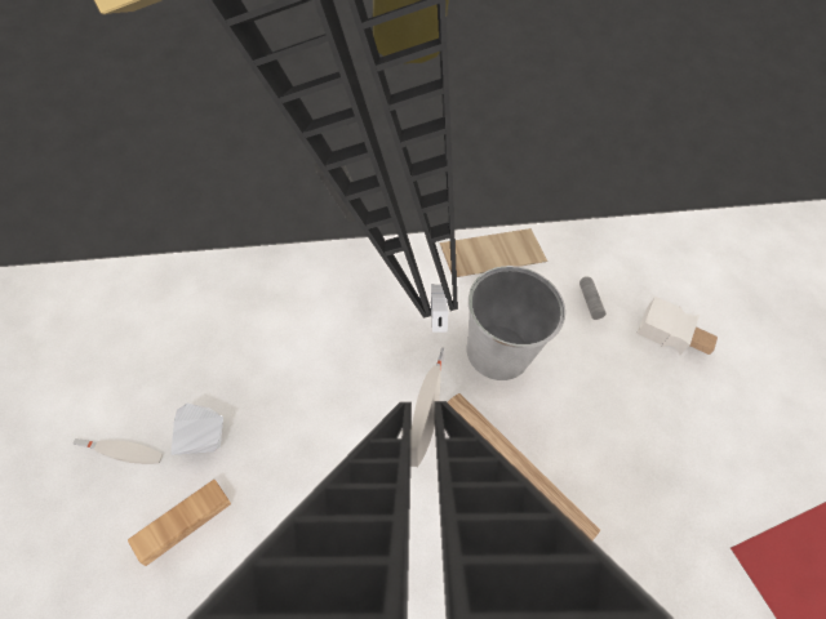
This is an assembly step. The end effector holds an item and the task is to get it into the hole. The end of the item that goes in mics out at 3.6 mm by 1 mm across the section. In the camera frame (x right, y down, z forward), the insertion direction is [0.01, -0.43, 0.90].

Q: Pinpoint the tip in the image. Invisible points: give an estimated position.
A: (443, 352)
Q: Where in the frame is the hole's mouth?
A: (440, 321)
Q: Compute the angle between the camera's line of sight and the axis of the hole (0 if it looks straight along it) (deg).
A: 27
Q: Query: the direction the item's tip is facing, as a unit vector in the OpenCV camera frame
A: [0.18, -0.38, 0.91]
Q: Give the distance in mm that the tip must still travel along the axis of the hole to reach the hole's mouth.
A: 22.0 mm
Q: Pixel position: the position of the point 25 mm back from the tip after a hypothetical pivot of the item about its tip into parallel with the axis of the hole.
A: (447, 401)
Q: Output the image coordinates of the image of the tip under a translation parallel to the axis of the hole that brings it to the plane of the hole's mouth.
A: (440, 318)
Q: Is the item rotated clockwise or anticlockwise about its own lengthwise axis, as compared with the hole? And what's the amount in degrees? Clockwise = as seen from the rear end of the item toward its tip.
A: Unclear from this view: probably between 17 deg clockwise and 16 deg anticlockwise. A closer look or another angle would help.
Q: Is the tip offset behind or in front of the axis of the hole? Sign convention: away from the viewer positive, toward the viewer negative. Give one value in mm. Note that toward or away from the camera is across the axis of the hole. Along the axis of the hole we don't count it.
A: -1.1
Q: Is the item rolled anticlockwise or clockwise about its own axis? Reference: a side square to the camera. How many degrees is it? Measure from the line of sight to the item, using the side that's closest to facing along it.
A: Hard to tell from this view: somewhere between 11 deg clockwise and 21 deg anticlockwise. A closer look or another angle would help.
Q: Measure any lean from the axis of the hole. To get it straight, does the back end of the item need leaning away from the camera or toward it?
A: Away from the camera
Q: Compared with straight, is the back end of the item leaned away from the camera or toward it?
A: Toward the camera
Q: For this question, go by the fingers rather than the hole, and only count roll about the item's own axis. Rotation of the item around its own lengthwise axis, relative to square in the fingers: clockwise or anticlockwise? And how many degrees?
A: Unclear from this view: somewhere between 24 deg clockwise and 8 deg anticlockwise. I'd look again from closer, or from another side.
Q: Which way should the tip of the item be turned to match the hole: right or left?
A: Left
